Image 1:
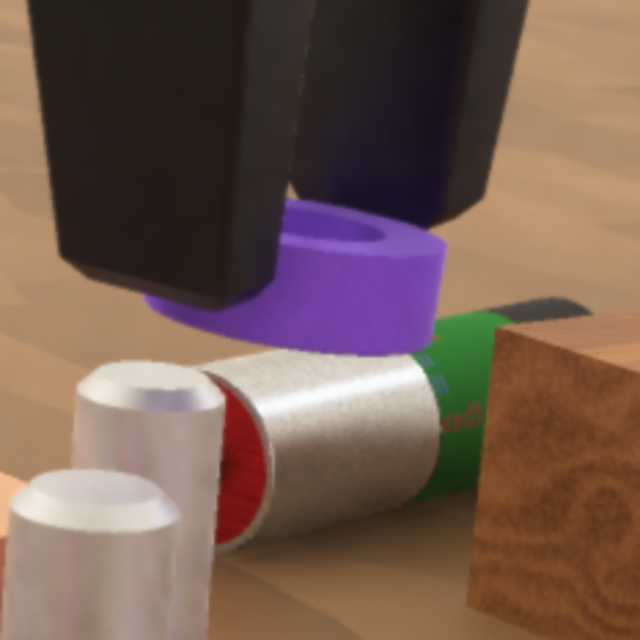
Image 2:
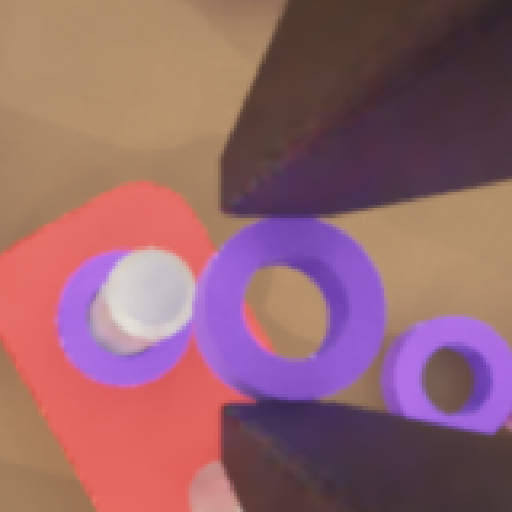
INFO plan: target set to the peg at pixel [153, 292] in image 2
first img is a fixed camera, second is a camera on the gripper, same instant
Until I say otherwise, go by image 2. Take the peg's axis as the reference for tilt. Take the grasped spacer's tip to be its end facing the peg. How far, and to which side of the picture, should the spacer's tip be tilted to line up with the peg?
2.4° to the right
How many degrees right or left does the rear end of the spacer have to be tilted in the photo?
2.4° left.
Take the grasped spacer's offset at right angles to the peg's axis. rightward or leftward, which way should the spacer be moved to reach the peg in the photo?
leftward
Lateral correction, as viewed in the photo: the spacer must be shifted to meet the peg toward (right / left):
Left
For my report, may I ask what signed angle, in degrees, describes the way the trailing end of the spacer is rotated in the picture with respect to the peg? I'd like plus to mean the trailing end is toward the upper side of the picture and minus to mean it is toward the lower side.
+3.6°
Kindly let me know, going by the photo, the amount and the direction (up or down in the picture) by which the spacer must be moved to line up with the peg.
Up, 3 mm
